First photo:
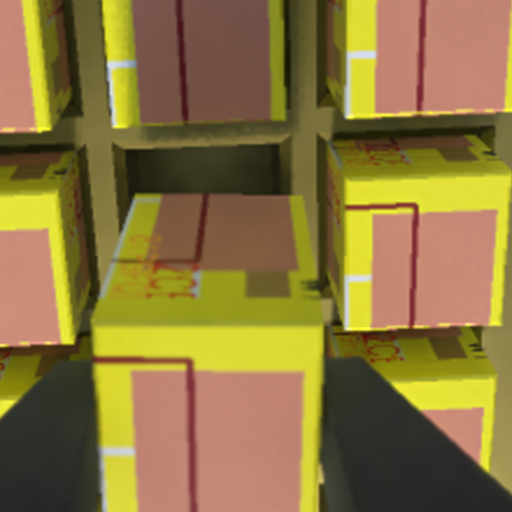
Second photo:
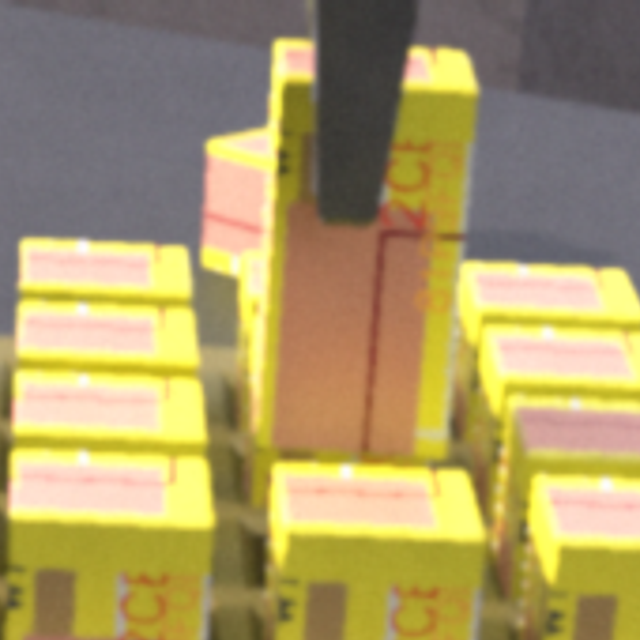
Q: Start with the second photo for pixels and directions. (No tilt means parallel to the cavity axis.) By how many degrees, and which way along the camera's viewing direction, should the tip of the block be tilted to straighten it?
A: 2° away from the camera
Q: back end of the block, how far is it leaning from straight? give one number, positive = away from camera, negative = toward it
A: +2°
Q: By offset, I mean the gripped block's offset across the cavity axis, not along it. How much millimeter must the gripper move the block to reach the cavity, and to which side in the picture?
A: 1.6 mm to the right
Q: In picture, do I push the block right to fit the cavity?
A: Yes
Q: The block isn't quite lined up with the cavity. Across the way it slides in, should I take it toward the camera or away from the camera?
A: away
